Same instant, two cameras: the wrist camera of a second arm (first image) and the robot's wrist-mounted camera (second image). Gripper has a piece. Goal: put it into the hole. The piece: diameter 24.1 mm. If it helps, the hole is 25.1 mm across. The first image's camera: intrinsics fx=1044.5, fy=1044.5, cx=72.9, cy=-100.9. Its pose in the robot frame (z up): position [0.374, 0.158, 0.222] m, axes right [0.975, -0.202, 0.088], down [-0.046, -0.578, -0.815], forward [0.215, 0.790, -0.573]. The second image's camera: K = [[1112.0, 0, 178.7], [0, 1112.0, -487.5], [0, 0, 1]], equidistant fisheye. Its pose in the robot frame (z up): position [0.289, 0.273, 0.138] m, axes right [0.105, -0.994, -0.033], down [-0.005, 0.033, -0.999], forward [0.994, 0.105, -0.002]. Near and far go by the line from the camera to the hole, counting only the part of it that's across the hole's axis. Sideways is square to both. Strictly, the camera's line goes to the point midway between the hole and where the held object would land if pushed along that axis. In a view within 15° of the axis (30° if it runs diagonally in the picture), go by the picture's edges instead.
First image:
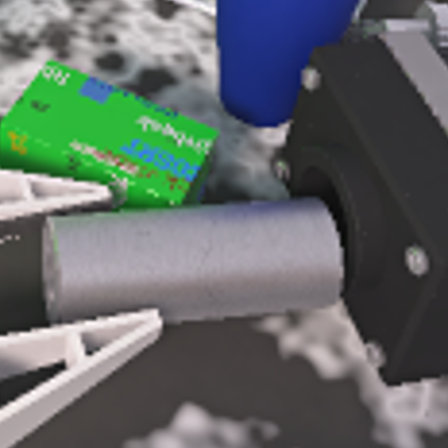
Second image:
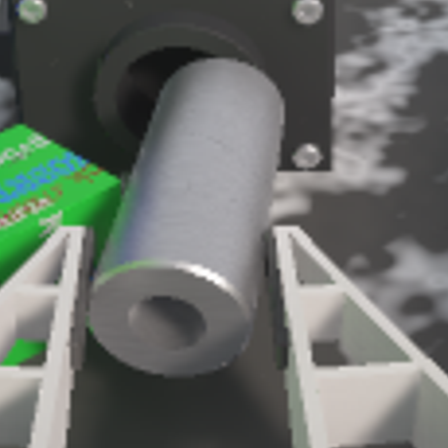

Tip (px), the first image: (320, 251)
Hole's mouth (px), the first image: (321, 220)
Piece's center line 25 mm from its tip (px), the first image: (215, 260)
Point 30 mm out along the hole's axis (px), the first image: (202, 238)
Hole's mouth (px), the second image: (180, 101)
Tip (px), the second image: (221, 111)
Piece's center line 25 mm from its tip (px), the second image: (203, 183)
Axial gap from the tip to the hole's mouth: 0.41 cm
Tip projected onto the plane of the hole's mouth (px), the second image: (222, 101)
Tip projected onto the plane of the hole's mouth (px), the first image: (336, 248)

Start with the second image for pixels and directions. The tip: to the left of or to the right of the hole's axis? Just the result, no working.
Right

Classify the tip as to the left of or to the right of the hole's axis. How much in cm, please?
0.80 cm right

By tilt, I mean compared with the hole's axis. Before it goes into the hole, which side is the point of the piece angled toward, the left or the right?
It's angled toward the right.

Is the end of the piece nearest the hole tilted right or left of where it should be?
right

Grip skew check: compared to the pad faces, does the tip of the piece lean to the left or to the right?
Right
